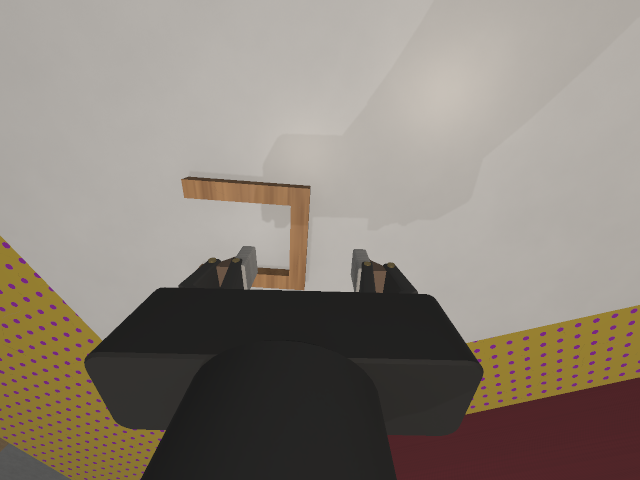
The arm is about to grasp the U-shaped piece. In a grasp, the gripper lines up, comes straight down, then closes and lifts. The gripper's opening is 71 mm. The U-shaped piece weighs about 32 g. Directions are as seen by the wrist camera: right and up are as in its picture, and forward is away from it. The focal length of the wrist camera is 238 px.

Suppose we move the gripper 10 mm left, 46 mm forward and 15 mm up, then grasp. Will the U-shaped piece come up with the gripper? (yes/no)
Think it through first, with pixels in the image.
Open fingertips: (258, 240) and (334, 242)
Their height above the table: 5 mm
Way in: clear.
The fingers overlap it by 7 mm from their tips.
Width at the pads: 15 mm
Once gripped, the pads press on it head-on.
Weight: about 32 g
Center of mass: (263, 238), 34 mm horizontally from the middle of where it's gripped
The pads can hold that.
Answer: yes
